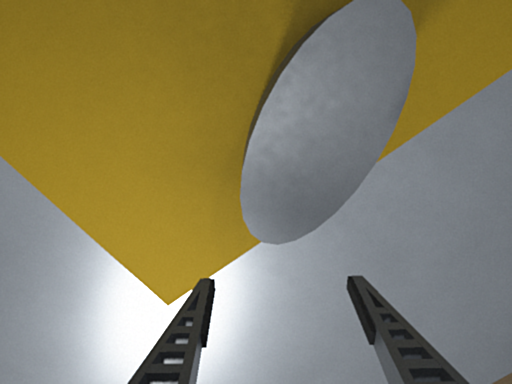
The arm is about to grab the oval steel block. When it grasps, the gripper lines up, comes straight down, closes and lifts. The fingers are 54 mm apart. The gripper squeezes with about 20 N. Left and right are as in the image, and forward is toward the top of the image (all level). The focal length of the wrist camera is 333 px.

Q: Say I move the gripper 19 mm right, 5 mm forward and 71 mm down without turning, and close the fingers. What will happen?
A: A finger hits the oval steel block on the way in.

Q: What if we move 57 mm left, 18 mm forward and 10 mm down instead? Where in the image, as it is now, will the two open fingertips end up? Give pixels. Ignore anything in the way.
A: (79, 234) and (208, 232)

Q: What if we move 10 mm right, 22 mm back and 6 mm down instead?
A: (241, 314) and (360, 312)
